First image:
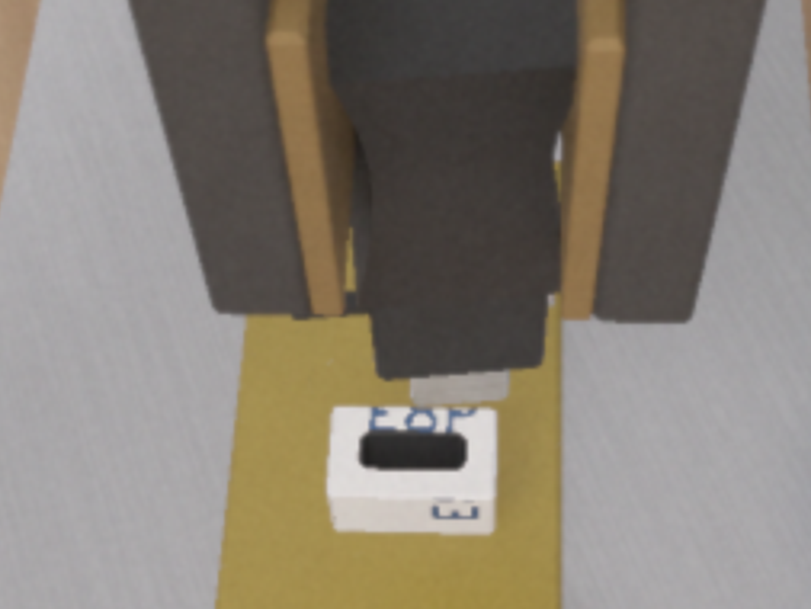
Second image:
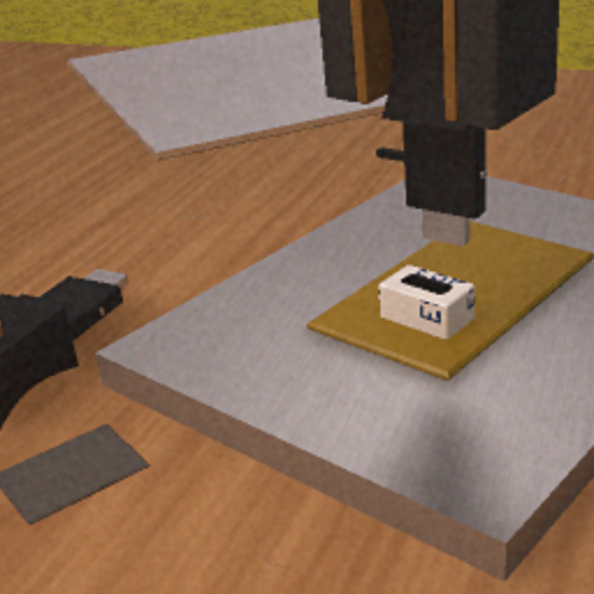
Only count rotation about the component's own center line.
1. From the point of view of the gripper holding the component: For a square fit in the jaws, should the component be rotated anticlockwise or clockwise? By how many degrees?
7 deg clockwise
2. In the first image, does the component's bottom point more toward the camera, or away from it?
away
